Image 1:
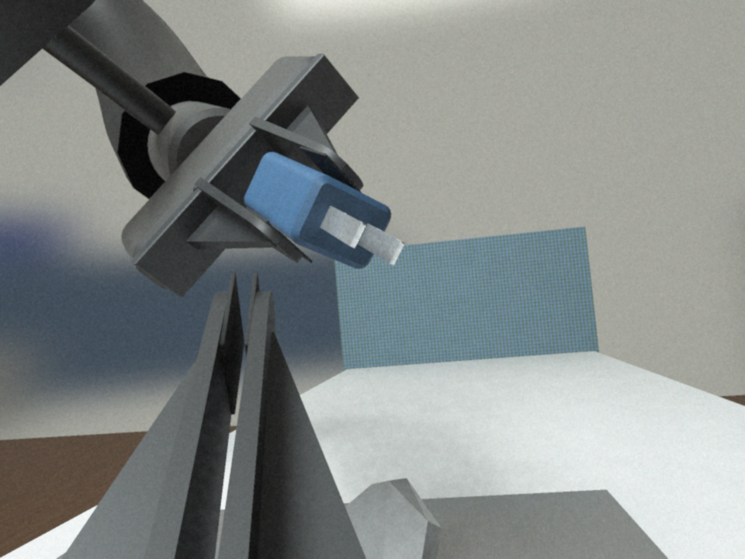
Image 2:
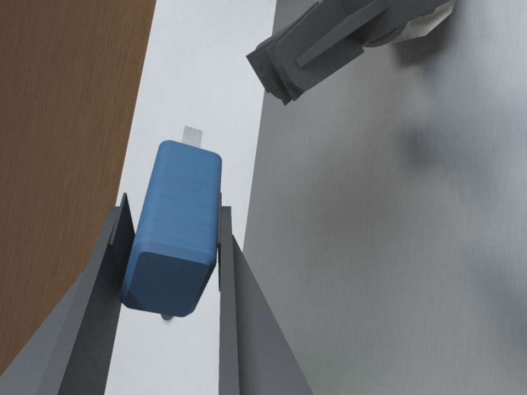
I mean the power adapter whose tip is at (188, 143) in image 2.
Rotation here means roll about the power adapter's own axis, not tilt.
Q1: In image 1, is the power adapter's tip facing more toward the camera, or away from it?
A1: toward
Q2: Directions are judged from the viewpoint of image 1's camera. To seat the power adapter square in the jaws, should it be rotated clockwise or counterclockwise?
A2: clockwise
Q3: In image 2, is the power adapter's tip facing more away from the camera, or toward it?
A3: away
